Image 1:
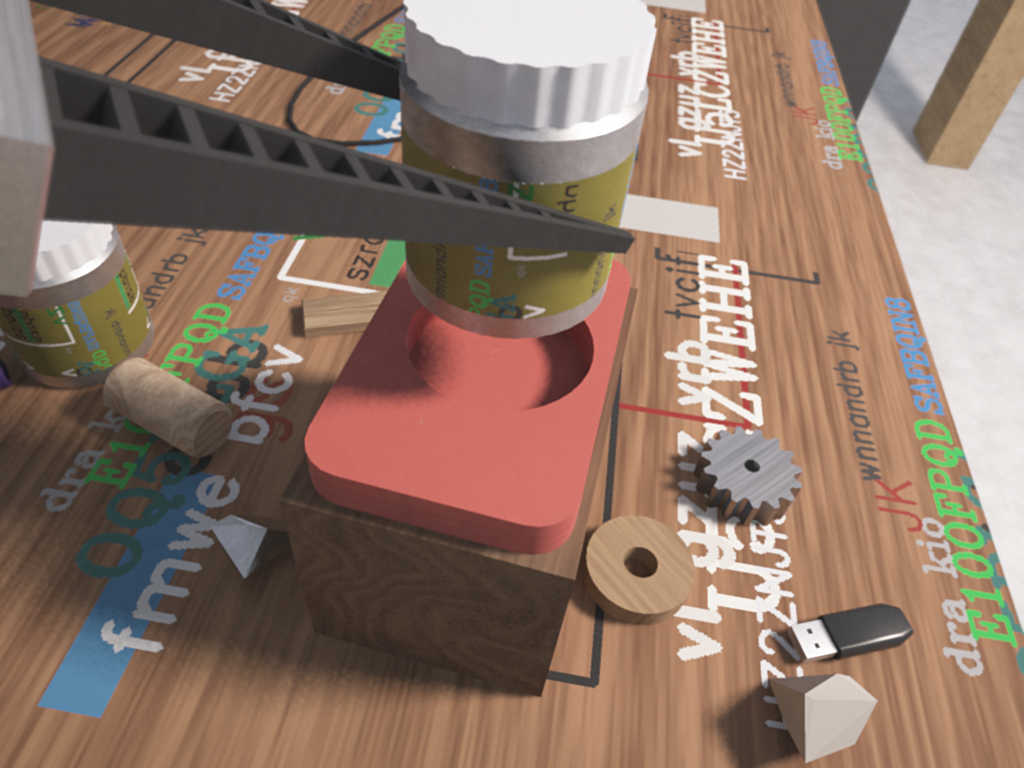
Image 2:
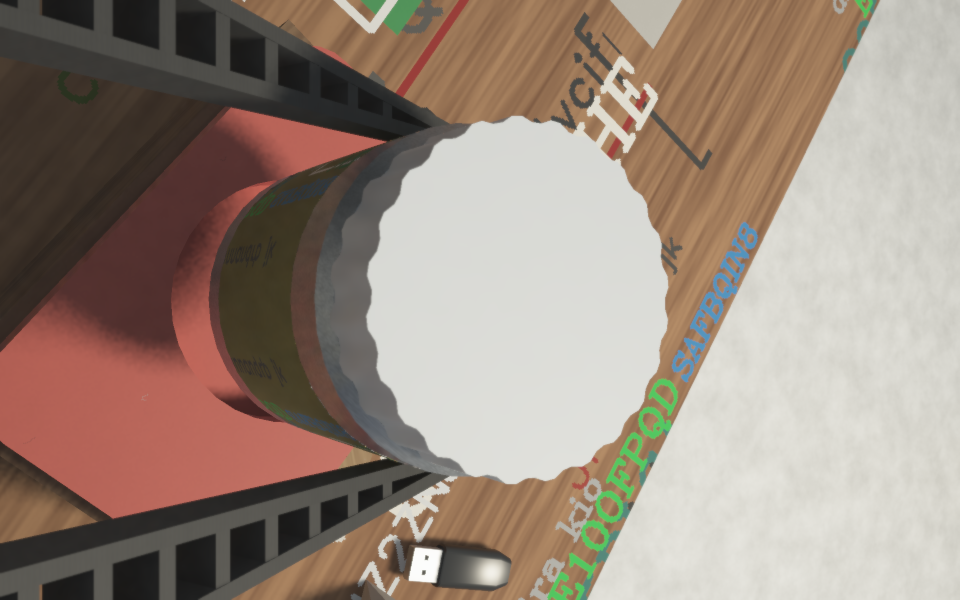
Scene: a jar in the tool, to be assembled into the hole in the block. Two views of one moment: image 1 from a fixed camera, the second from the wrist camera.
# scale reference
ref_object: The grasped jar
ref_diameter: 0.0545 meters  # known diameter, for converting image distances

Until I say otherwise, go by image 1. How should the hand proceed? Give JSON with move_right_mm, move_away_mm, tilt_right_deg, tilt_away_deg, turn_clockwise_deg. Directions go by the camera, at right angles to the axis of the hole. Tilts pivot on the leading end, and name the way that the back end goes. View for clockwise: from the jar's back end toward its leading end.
{"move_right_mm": 0.1, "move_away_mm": -0.2, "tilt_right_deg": 0, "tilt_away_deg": 0, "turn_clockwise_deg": 0}
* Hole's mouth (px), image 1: (501, 339)
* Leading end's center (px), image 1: (506, 274)
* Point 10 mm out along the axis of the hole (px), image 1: (503, 315)
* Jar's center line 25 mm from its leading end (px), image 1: (513, 196)
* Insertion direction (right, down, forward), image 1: [-0.08, 0.67, 0.74]
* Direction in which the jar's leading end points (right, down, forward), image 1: [-0.08, 0.67, 0.74]
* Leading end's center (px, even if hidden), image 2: (338, 300)
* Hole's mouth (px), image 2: (296, 301)
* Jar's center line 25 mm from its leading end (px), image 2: (392, 300)
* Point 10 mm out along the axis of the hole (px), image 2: (312, 301)
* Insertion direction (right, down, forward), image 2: [-0.53, 0.00, 0.85]
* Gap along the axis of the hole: 24.7 mm
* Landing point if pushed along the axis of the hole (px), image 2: (296, 300)
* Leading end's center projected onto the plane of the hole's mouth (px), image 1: (500, 339)
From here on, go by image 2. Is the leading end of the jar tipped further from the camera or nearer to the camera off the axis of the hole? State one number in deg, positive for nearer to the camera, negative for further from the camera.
0
